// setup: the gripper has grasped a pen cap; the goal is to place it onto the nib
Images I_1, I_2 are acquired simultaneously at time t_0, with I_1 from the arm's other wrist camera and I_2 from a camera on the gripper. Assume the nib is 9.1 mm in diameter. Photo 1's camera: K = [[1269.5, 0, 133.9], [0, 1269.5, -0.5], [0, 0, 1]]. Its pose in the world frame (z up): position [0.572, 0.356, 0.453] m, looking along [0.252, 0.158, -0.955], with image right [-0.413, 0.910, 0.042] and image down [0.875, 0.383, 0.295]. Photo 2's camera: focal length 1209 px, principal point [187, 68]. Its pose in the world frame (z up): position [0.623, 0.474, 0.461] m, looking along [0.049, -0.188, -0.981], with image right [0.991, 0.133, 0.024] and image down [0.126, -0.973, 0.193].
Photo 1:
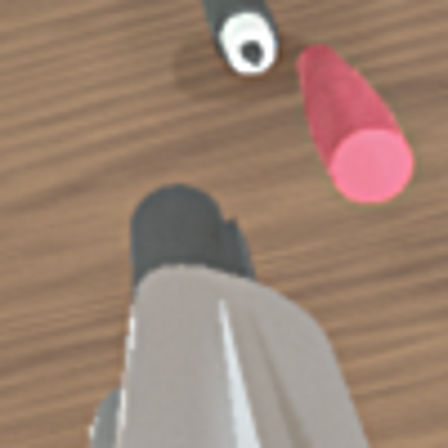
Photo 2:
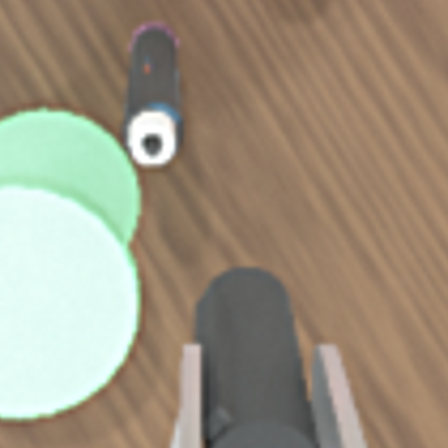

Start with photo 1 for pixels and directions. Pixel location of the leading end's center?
[177, 227]
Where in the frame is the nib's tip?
[255, 60]
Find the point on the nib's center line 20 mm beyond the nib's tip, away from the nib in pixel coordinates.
[271, 102]
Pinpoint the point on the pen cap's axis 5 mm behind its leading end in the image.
[179, 243]
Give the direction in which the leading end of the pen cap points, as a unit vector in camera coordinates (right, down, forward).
[-0.03, -0.26, 0.96]
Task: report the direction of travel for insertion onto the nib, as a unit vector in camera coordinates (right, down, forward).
[-0.04, -0.29, 0.95]
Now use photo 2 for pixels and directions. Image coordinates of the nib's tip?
[152, 151]
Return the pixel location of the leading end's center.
[245, 308]
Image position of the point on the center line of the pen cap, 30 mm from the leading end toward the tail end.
[255, 402]
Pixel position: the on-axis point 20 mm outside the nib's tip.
[151, 181]
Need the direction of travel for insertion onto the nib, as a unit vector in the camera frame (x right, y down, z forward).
[-0.02, -0.19, 0.98]
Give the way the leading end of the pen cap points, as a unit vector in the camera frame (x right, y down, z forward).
[0.00, -0.22, 0.98]
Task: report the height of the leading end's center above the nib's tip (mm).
43.5 mm
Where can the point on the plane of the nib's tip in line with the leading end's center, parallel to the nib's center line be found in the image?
[229, 219]
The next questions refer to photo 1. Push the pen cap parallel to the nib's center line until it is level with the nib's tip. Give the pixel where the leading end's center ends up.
[159, 115]
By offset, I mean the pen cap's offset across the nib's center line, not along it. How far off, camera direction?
5.4 mm too far from the camera.
